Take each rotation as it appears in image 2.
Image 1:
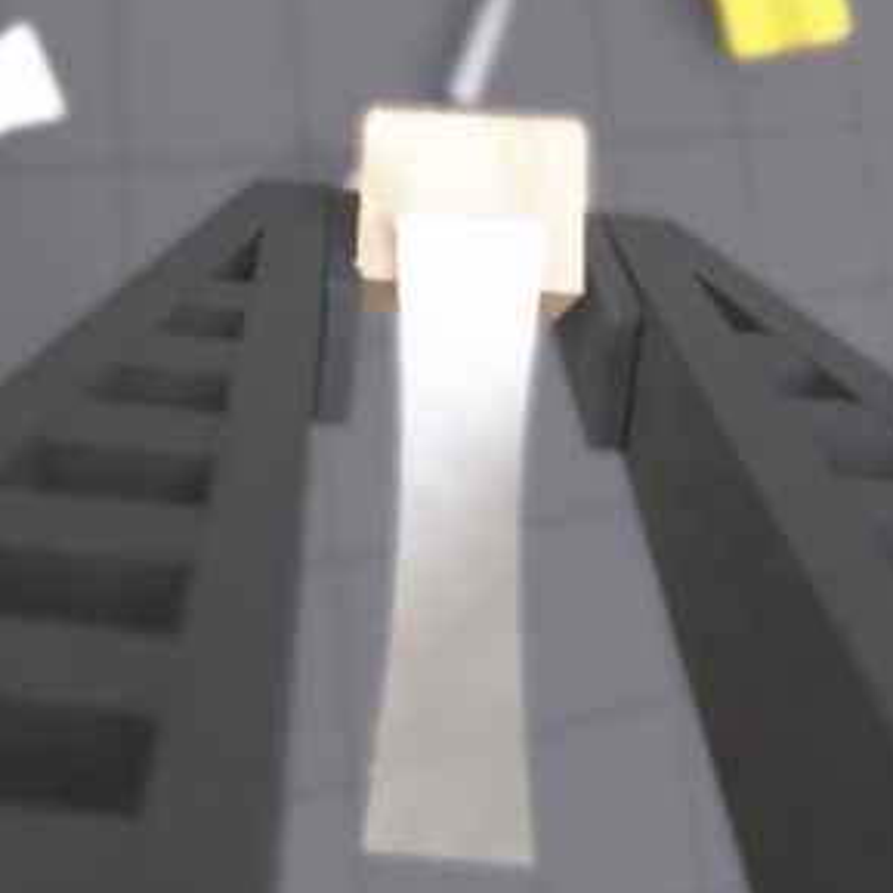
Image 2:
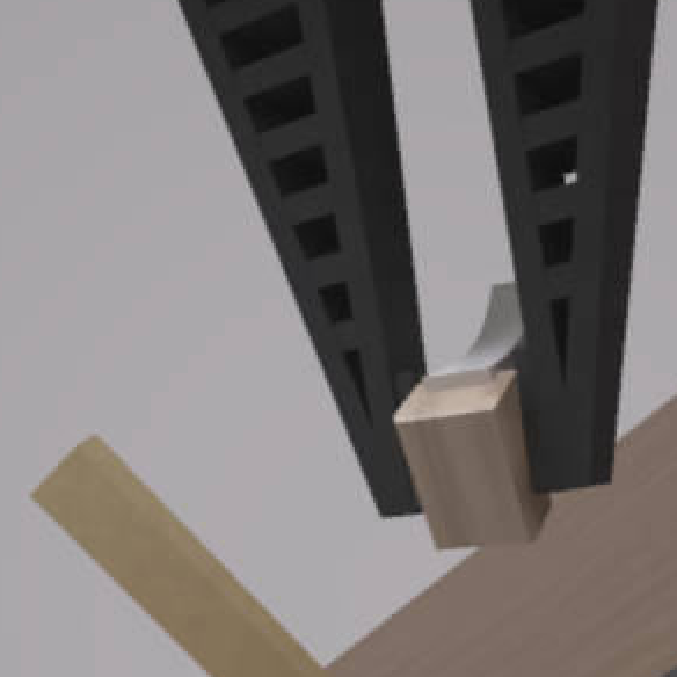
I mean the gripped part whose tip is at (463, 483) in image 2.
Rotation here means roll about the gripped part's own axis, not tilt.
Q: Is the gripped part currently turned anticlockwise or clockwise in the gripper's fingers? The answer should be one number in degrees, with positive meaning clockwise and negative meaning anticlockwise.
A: 4
